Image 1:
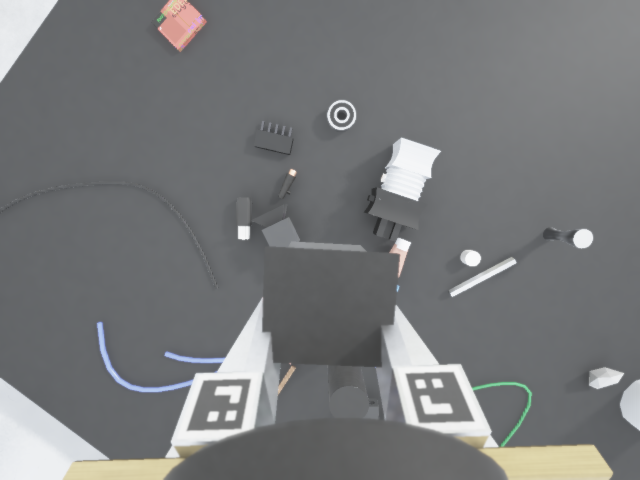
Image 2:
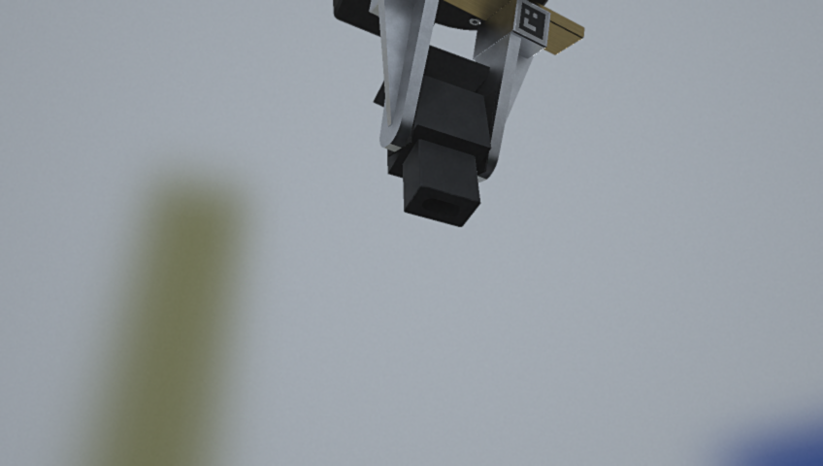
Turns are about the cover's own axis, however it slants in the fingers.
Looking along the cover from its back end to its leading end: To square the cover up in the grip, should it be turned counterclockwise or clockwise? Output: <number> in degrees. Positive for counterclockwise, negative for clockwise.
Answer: 6
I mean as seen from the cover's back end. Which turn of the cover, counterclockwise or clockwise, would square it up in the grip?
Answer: counterclockwise
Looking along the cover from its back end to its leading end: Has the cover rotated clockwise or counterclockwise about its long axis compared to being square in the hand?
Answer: clockwise
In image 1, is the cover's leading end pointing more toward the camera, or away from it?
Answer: away
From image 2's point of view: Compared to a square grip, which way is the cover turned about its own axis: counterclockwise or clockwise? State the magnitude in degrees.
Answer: counterclockwise, 6°
